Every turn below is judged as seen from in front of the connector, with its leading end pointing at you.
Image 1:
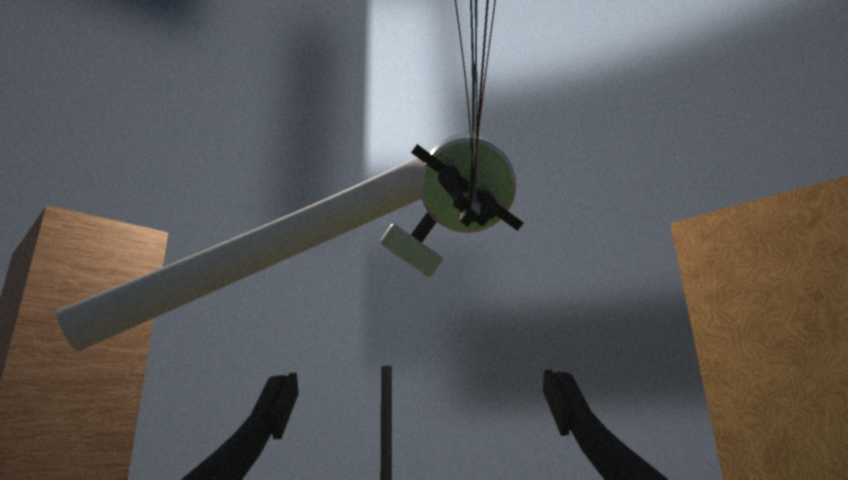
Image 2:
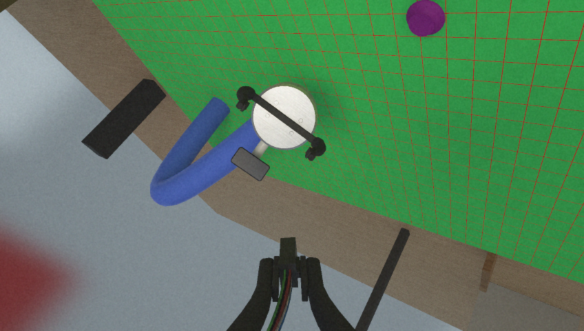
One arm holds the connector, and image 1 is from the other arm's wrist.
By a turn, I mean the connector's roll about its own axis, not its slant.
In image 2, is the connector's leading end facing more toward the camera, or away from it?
Away
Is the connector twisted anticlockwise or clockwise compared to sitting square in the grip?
Clockwise
